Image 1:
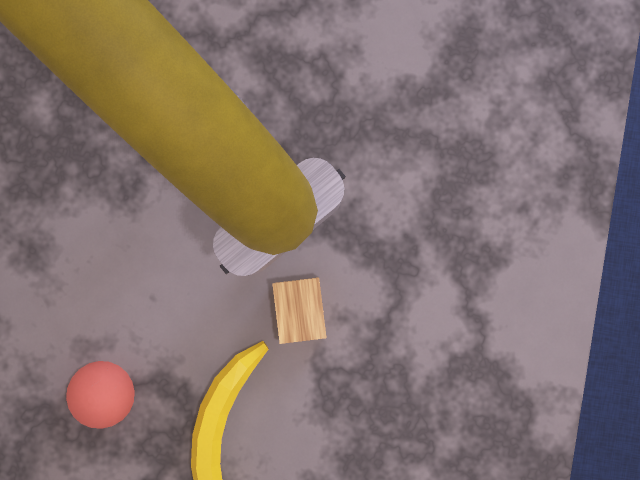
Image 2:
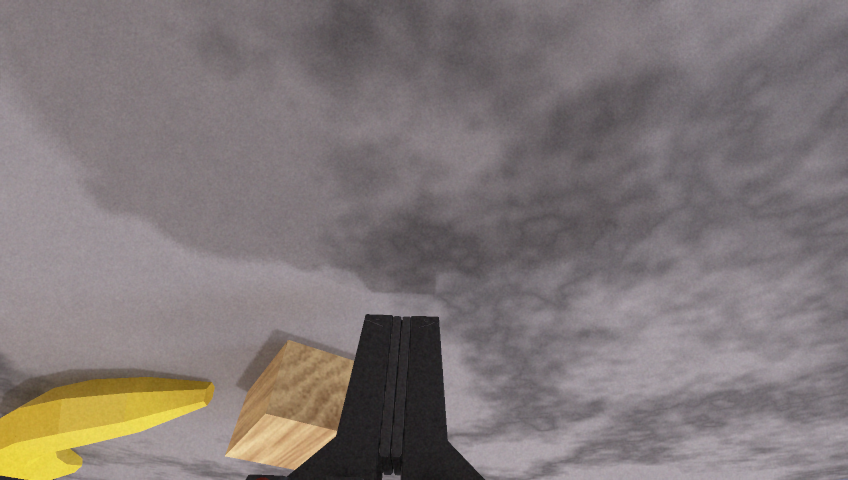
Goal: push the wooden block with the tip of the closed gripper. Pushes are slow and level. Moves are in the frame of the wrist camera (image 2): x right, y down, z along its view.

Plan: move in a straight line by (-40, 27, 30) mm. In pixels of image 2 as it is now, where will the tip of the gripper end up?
(290, 390)

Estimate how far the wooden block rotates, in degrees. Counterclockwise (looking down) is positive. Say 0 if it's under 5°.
22
